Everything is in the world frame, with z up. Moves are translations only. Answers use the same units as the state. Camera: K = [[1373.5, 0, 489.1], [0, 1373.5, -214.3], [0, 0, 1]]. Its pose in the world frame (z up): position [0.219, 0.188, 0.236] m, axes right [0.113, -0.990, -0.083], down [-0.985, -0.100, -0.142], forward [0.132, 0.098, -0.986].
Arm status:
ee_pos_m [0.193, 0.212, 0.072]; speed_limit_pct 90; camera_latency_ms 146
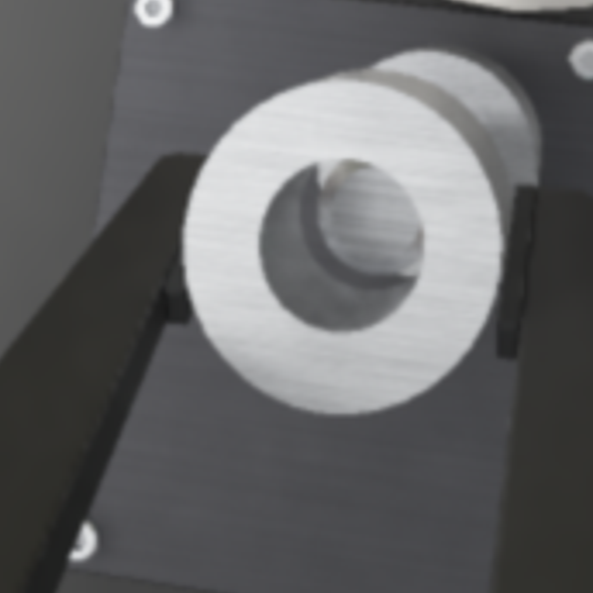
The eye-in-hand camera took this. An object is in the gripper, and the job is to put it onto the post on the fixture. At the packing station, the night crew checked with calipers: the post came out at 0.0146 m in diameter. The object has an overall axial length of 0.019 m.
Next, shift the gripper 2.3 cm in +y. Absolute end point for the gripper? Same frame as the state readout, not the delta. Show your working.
Now at [0.193, 0.212, 0.072]
Move by [0.000, 0.023, 0.000]
x: 0.193 + 0.000 = 0.193
y: 0.212 + 0.023 = 0.235
z: 0.072 + 0.000 = 0.072
=> [0.193, 0.235, 0.072]
